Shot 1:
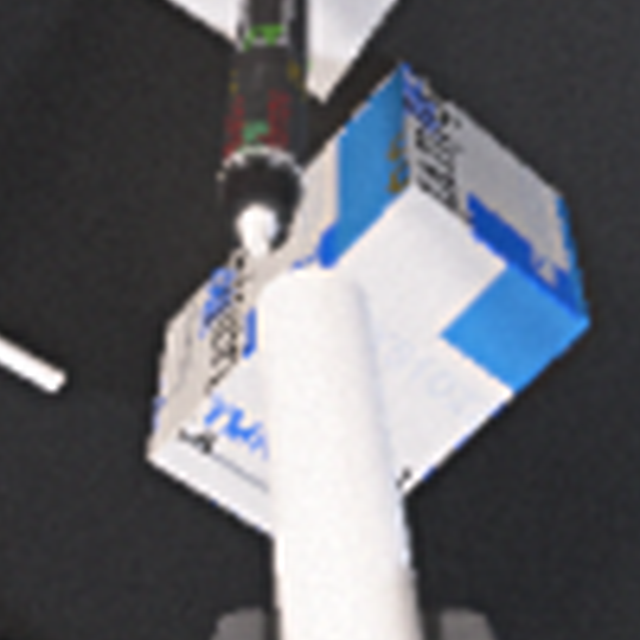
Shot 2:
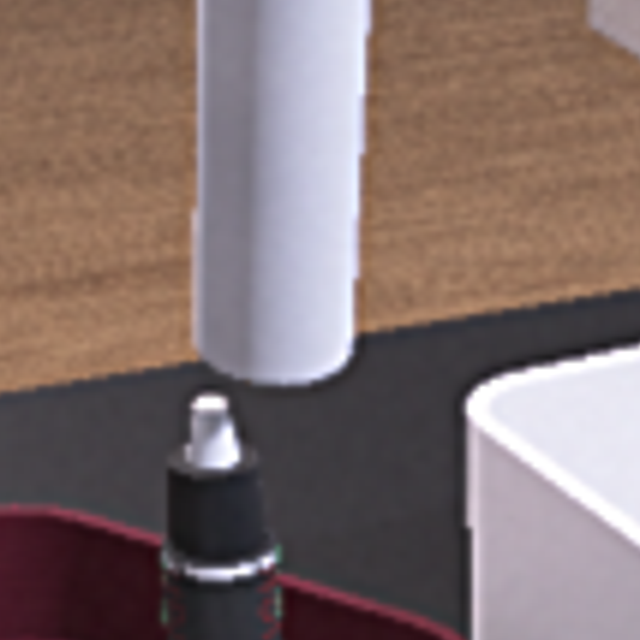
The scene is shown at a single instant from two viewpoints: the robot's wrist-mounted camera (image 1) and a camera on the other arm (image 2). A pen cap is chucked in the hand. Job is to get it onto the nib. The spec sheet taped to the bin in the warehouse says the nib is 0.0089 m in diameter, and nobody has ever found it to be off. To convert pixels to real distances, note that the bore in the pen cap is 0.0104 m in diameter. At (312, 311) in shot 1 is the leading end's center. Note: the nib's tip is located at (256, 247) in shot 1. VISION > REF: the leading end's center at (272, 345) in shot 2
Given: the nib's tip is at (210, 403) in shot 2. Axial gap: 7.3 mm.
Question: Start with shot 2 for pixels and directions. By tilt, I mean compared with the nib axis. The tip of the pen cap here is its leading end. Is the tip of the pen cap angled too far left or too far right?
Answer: Too far left
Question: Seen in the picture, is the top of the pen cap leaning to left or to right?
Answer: right
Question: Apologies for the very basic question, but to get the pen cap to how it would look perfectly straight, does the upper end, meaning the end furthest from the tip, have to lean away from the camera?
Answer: Yes
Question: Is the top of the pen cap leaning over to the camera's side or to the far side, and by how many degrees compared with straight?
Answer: To the camera's side, 9 degrees.
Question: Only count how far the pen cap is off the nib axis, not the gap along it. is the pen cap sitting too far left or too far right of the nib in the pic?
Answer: too far right
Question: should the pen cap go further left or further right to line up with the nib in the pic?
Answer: further left
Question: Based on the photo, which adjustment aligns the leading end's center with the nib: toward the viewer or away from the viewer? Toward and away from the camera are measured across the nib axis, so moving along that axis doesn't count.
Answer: Away
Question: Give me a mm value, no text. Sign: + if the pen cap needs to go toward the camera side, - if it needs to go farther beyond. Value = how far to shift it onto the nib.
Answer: -5.1
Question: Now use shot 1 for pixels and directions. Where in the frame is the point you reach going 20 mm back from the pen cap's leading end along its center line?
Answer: (327, 435)
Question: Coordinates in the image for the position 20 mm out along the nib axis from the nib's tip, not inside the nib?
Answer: (248, 343)
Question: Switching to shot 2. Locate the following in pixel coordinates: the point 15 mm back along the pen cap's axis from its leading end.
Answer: (277, 187)
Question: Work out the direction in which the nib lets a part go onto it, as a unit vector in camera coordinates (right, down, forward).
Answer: [-0.01, 0.83, 0.55]
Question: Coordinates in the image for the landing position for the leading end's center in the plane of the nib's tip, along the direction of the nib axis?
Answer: (276, 424)
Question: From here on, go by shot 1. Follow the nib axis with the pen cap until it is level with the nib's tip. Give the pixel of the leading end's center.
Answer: (313, 278)
